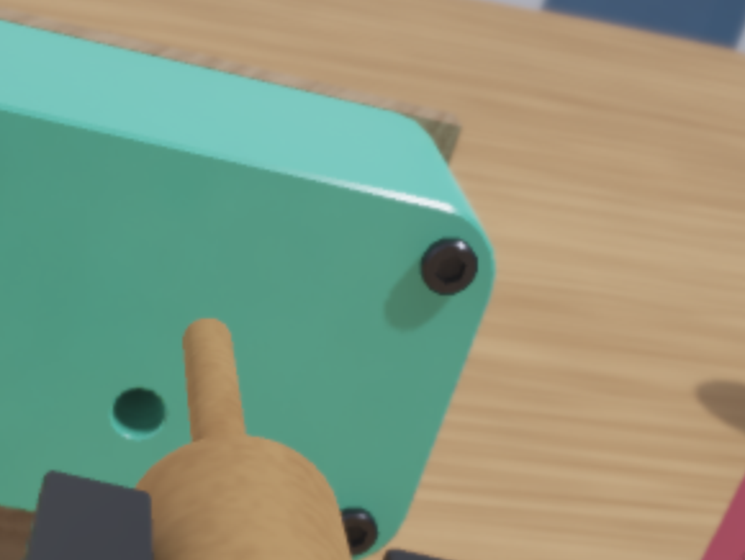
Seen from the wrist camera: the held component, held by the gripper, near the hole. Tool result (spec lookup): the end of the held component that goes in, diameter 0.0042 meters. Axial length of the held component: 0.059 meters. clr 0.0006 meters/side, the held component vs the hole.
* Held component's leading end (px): (206, 341)
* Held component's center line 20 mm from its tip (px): (219, 443)
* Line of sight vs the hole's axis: 27°

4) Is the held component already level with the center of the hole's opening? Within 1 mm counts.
No
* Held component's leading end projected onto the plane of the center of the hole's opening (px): (192, 256)
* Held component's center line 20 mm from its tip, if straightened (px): (224, 449)

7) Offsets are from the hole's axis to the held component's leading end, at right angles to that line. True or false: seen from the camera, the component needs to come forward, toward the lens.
False

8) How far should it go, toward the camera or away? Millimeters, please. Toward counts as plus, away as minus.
-16 mm

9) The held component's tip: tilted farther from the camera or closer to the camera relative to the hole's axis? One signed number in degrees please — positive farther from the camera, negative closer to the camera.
1
